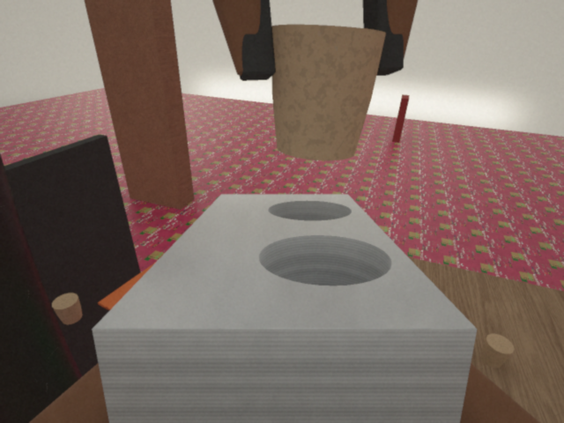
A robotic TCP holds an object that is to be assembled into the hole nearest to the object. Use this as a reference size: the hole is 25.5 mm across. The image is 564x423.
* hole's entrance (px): (309, 209)
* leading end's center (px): (315, 149)
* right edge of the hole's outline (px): (351, 210)
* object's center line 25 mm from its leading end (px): (325, 46)
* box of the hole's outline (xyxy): [268, 200, 351, 220]
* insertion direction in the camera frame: [0.00, 0.96, 0.27]
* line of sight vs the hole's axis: 76°
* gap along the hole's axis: 18.4 mm
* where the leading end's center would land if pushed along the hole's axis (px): (313, 214)
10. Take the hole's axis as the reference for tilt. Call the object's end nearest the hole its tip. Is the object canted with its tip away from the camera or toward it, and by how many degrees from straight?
Tip away from the camera, 11°
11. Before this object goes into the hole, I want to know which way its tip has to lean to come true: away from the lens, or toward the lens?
Toward the lens
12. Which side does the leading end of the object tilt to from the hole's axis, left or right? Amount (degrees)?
left, 4°
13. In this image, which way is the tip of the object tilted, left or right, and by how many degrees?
Left, 4 degrees
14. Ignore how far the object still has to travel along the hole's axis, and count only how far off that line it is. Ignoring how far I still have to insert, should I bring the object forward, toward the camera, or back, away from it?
I should bring it back.
